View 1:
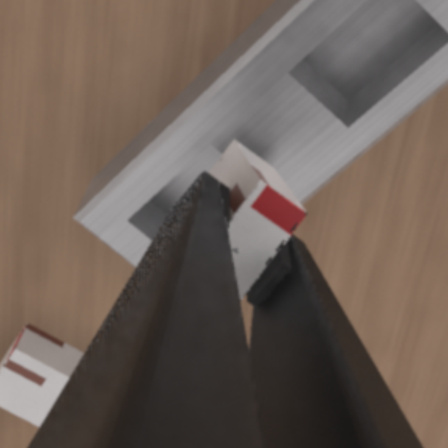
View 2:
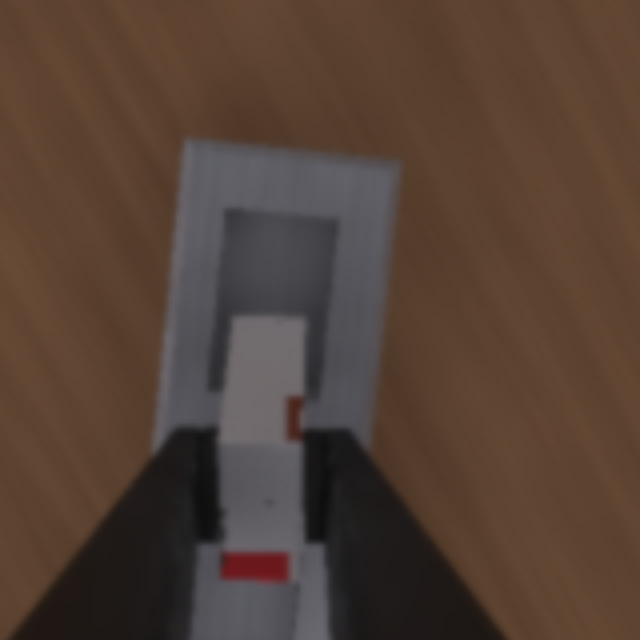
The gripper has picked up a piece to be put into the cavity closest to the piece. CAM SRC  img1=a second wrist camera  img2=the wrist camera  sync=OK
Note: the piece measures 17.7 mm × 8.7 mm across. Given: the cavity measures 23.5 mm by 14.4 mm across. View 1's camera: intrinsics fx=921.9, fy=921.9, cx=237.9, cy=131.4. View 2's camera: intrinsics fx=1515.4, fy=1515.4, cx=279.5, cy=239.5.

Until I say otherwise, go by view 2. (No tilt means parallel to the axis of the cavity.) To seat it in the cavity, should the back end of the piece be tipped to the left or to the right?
right

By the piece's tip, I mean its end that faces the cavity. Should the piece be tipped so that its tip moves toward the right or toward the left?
Its tip should move toward the left.

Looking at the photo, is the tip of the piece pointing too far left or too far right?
It's pointing too far right.

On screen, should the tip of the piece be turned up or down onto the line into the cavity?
down

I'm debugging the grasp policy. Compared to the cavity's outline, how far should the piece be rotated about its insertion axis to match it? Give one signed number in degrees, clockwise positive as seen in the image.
5.2°

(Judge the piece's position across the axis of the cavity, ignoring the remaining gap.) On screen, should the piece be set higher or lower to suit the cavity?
higher

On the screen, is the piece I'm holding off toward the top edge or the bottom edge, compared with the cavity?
bottom
